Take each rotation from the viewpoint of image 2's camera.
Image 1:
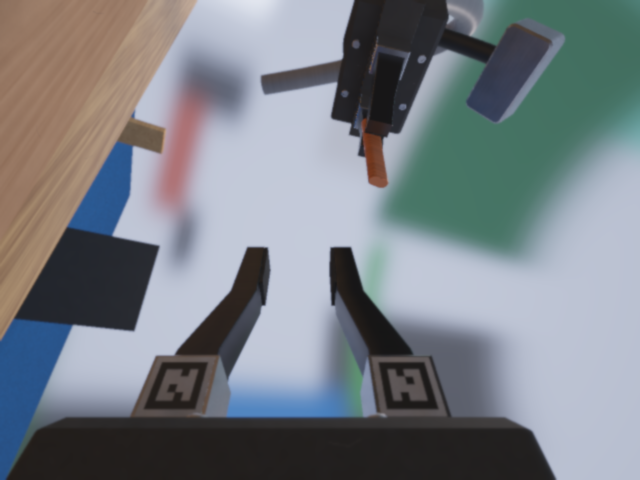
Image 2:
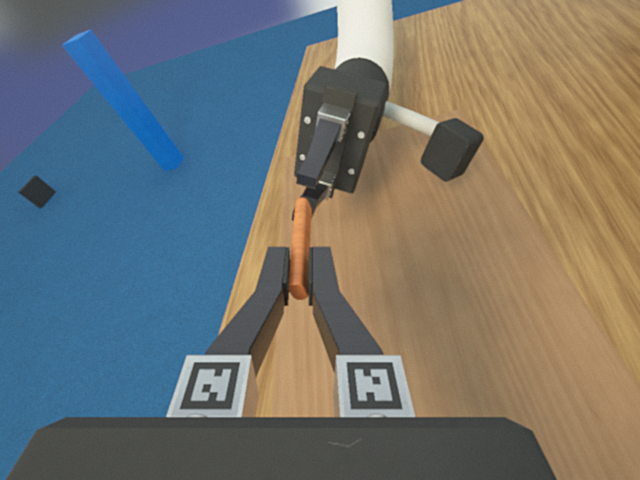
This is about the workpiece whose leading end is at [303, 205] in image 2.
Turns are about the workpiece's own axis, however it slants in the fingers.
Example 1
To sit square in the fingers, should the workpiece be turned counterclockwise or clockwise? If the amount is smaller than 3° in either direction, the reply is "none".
Clockwise

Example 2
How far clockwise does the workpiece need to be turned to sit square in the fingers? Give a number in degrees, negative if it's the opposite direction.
+17.2
